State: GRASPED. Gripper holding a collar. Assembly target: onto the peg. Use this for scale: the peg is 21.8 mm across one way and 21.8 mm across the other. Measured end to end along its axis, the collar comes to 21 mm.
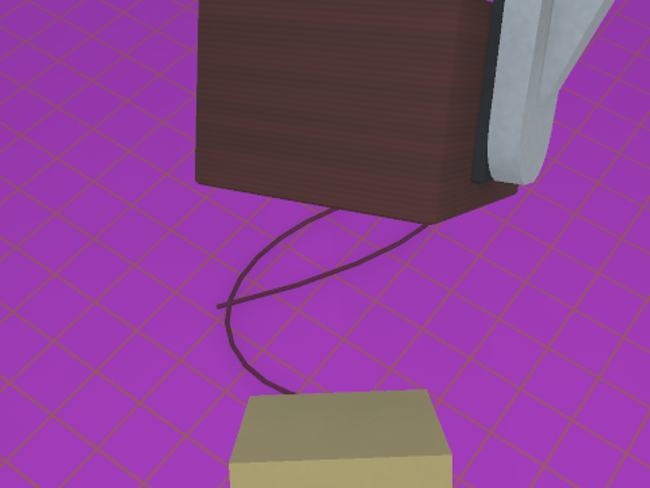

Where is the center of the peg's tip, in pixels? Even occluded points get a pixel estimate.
[339, 421]

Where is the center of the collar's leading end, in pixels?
[365, 189]

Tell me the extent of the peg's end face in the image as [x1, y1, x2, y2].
[228, 389, 452, 463]

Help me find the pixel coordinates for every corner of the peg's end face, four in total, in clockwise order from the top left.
[249, 395], [426, 389], [452, 454], [228, 463]

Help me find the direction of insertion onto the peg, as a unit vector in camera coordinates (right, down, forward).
[0.03, 0.98, 0.22]

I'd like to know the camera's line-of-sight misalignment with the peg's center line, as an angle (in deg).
70.7

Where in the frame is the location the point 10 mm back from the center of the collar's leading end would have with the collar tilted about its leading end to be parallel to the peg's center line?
[363, 100]

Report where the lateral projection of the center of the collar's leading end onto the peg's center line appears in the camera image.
[331, 195]

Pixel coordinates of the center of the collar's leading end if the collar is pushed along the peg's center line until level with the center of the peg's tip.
[370, 392]

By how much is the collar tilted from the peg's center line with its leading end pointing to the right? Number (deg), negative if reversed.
-6.3

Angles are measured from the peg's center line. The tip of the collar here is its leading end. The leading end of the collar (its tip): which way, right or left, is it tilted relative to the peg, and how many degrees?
Left, 6.3°

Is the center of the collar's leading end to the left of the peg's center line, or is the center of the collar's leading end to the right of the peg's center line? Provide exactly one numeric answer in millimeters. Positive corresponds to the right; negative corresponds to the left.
+4

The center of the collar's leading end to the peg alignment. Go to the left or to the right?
Left

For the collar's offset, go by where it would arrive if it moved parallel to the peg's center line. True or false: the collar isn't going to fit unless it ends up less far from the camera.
True

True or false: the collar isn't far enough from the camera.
False

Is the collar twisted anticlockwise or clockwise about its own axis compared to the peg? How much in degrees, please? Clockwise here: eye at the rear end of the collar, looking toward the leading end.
28.9° clockwise

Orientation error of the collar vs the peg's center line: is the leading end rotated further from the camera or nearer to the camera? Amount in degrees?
5.8° further

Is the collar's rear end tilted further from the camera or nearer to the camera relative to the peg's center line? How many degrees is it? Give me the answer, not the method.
5.8° nearer

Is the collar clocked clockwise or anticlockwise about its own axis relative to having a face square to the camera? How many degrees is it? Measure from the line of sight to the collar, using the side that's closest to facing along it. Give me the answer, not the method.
25.9° clockwise
